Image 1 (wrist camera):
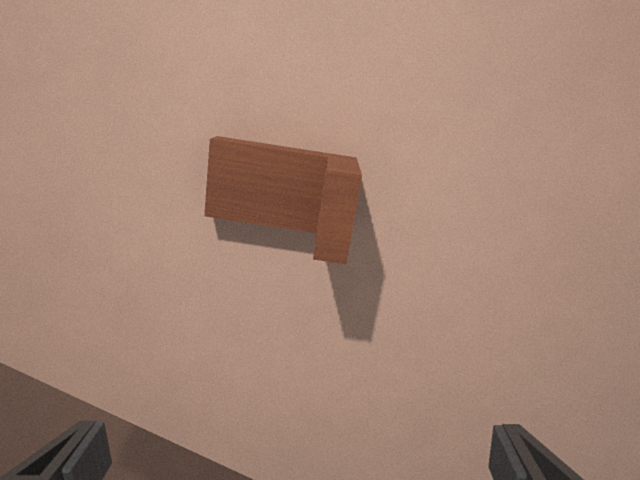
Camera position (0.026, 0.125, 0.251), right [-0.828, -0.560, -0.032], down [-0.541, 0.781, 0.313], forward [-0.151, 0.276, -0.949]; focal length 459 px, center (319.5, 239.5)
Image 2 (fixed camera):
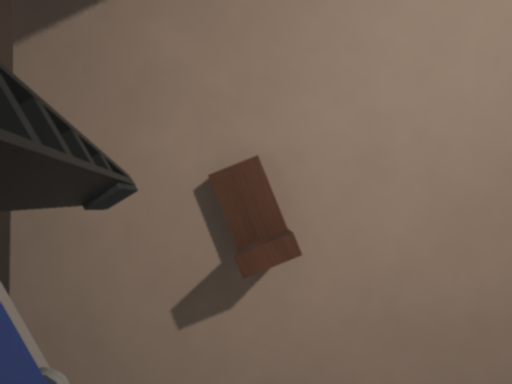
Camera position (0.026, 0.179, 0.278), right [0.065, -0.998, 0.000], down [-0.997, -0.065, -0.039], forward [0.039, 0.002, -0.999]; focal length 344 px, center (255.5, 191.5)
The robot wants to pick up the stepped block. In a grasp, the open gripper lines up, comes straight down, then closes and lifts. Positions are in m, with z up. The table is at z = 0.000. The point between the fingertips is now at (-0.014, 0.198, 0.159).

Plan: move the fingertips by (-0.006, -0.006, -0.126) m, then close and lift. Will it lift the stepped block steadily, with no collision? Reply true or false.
false

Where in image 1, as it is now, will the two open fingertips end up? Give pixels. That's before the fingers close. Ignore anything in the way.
(240, 258) and (426, 257)

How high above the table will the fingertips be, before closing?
0.033 m

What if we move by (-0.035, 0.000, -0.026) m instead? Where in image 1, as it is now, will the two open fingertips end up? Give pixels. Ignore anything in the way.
(246, 434) and (550, 436)

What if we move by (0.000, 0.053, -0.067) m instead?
(129, 408) and (352, 410)

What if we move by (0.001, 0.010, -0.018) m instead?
(121, 416) and (444, 419)

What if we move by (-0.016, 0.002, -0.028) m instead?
(195, 405) and (498, 407)

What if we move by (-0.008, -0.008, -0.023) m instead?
(182, 377) and (504, 379)
